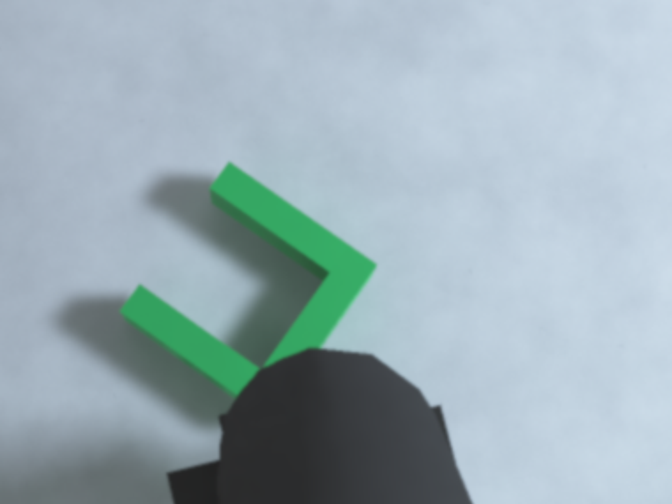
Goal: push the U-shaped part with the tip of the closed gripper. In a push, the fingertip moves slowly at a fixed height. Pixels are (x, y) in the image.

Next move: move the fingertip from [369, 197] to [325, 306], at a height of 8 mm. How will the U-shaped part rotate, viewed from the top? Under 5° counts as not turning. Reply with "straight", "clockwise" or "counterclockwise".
clockwise
